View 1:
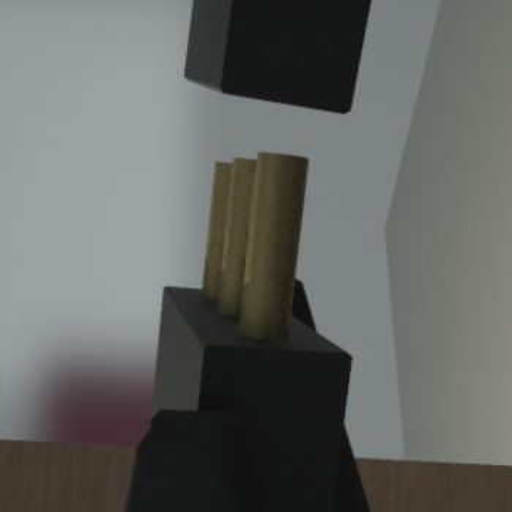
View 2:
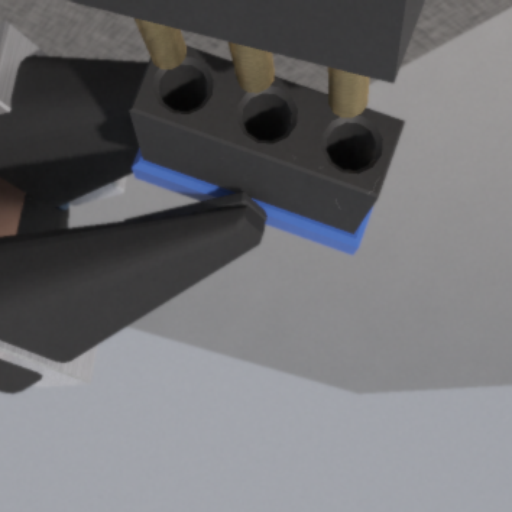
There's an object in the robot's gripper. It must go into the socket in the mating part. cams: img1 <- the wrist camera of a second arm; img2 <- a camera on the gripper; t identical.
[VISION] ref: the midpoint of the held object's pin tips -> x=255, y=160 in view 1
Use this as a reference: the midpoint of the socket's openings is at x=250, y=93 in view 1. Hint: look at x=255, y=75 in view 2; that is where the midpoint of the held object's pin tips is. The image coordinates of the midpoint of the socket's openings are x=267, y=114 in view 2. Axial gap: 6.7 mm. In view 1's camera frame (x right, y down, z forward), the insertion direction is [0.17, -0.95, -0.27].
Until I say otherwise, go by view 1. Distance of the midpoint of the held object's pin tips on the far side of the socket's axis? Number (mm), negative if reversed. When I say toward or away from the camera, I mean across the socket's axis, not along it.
-2.1
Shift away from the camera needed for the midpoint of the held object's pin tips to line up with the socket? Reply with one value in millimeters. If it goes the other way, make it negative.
2.1
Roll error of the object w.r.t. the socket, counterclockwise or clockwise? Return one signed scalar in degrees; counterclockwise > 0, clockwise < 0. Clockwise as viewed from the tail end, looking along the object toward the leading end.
-1
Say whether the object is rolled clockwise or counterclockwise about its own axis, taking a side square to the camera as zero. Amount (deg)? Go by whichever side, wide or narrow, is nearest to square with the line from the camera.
clockwise, 12 degrees
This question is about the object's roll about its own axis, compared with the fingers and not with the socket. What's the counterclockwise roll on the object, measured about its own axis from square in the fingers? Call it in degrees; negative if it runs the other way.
-21
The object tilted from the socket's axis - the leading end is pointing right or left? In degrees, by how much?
left, 3 degrees
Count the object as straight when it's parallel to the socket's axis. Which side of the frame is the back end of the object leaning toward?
Right
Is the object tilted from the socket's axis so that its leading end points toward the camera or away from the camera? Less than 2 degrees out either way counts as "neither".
away
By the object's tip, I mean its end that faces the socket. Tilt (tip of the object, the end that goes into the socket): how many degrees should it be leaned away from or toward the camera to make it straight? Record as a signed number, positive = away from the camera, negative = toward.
-10°
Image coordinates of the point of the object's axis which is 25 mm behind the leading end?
x=230, y=388
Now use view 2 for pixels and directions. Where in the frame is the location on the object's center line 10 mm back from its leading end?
x=245, y=24
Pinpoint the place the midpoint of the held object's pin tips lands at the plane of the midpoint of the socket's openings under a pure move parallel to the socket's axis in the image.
x=253, y=101
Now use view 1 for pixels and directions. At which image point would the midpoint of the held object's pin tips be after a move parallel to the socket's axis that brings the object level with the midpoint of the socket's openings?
x=265, y=96
